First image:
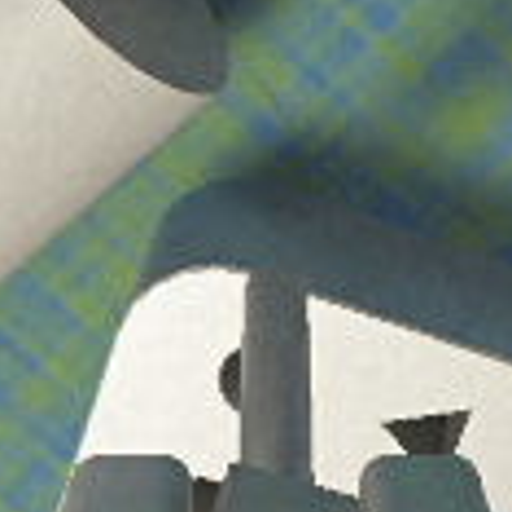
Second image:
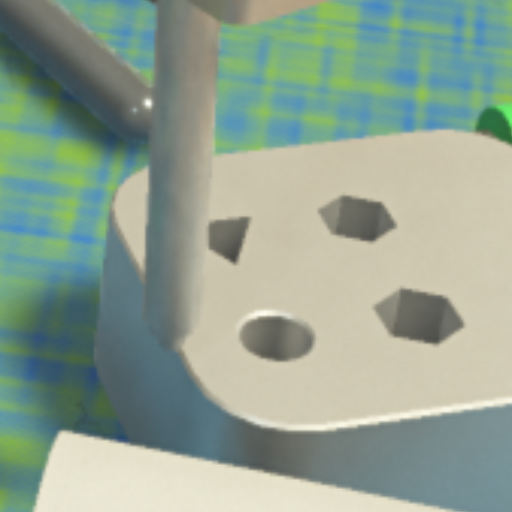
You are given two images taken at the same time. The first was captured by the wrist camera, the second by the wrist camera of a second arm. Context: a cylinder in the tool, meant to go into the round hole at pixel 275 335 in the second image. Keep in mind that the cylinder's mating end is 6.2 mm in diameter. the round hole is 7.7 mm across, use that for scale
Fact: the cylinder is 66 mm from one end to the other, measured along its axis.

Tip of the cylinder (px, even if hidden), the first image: (275, 275)
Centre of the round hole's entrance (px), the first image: (259, 381)
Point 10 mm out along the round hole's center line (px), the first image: (248, 431)
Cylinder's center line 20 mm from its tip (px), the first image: (275, 376)
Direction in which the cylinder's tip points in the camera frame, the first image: [0.00, -0.34, 0.94]
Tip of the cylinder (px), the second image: (170, 345)
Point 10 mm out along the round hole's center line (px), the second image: (287, 261)
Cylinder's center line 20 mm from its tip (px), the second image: (179, 179)
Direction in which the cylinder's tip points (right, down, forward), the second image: [0.00, 0.84, 0.54]
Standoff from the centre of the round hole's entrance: 2 mm
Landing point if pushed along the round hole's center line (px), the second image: (168, 363)
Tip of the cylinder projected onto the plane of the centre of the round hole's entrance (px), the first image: (278, 264)
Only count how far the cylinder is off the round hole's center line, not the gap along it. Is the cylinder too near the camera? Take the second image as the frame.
Yes
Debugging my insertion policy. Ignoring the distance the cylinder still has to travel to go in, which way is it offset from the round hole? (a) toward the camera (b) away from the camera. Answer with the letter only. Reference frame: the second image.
a
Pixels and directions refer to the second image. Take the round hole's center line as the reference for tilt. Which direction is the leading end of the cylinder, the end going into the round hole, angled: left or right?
right
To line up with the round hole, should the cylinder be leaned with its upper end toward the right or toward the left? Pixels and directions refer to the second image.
Its upper end should be leaned toward the right.
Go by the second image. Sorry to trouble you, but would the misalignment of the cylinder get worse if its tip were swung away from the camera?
No
